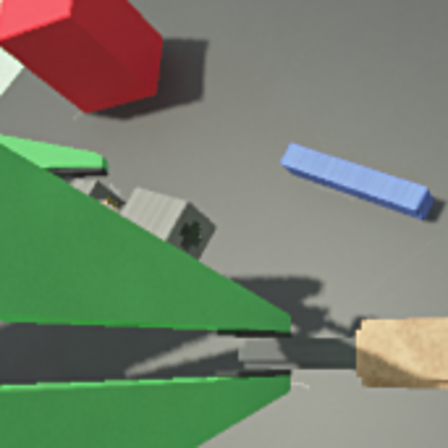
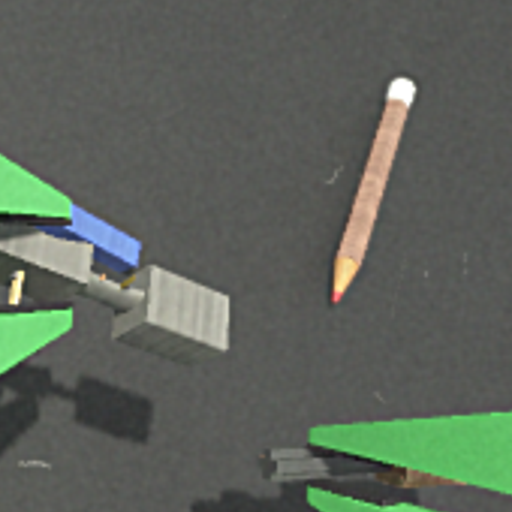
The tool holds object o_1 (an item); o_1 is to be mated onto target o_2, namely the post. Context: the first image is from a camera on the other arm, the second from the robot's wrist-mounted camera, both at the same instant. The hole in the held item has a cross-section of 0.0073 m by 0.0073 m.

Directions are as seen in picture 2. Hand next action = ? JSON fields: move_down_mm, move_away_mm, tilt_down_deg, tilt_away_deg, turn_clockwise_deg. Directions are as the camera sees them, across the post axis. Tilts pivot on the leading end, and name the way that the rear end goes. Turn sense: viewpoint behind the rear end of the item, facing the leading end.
{"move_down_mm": 28.1, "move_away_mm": 6.4, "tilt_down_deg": 17, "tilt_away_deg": 3, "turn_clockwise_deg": 23}
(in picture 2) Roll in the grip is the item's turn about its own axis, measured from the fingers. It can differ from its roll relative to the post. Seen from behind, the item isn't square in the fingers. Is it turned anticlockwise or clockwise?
anticlockwise
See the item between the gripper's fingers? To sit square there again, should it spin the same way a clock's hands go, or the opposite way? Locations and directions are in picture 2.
It should spin the same way as a clock's hands, by 23°.
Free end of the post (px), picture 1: [248, 353]
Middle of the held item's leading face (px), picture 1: [191, 235]
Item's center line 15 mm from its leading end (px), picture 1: [152, 223]
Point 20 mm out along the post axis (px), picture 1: [189, 353]
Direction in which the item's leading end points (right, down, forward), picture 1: [0.76, 0.30, -0.58]
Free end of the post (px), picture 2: [266, 464]
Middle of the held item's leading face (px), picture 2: [209, 332]
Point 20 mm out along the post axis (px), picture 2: [188, 469]
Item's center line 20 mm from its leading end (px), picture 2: [130, 301]
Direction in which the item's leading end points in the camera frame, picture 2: [0.85, 0.34, 0.41]
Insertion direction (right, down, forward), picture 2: [0.90, 0.04, 0.43]
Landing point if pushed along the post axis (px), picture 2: [277, 333]
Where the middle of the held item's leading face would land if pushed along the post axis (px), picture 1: [242, 228]
